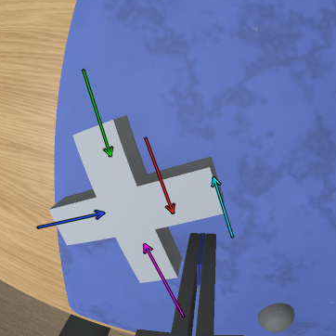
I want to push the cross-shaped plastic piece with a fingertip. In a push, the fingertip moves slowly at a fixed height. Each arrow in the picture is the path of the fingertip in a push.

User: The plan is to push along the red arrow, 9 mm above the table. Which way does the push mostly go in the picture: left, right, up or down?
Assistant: down

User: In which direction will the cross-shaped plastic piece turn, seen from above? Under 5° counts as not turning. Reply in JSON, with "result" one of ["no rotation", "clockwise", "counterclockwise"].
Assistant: {"result": "clockwise"}
